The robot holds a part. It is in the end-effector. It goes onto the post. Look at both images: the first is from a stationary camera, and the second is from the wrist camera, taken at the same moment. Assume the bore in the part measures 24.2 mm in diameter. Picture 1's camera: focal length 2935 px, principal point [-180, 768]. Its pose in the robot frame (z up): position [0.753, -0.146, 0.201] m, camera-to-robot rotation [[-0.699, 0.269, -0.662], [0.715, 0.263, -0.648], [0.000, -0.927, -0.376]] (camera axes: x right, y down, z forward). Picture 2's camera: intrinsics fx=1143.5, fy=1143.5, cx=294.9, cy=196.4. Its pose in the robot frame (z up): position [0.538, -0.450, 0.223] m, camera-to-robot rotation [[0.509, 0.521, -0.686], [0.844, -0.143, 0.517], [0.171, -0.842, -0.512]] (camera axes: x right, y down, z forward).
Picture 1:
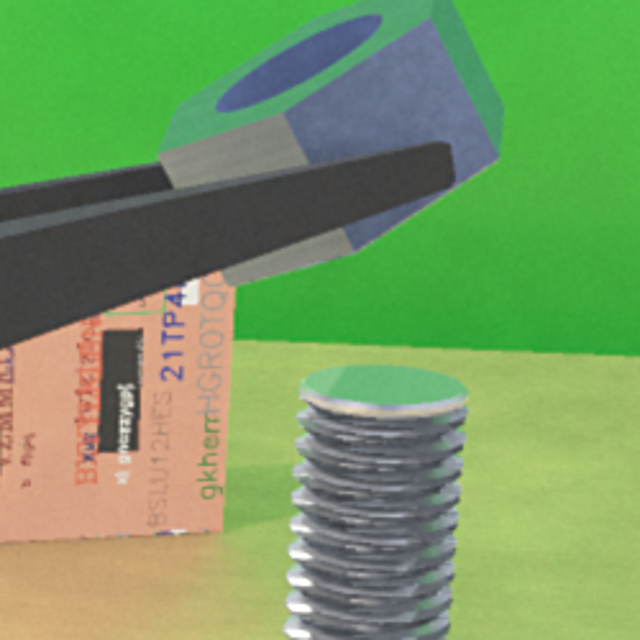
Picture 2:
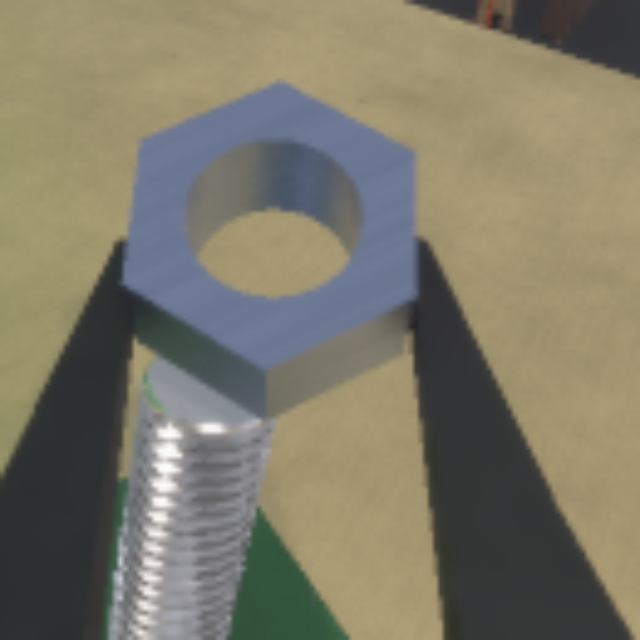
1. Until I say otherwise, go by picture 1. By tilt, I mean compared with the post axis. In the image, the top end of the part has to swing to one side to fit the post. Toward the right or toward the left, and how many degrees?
Toward the right, 30°
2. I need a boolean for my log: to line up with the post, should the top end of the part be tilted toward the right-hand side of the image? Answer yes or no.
yes
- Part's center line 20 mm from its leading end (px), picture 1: [299, 65]
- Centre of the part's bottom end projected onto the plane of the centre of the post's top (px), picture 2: [246, 414]
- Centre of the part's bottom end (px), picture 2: [273, 280]
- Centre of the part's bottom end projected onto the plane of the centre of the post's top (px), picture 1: [353, 398]
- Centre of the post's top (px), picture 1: [384, 384]
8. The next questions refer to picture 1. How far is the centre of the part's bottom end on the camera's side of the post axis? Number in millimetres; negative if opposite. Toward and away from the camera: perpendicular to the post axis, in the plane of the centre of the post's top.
+8.5
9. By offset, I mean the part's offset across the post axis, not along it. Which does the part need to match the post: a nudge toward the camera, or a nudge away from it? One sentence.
It needs a nudge away from the camera.
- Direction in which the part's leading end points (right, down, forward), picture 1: [0.50, 0.80, 0.32]
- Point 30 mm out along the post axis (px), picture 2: [239, 232]
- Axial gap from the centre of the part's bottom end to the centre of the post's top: 27.1 mm
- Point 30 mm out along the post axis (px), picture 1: [400, 166]
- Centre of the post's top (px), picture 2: [212, 380]
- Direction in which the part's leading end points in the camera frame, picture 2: [-0.02, 0.50, 0.87]
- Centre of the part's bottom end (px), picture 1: [367, 198]
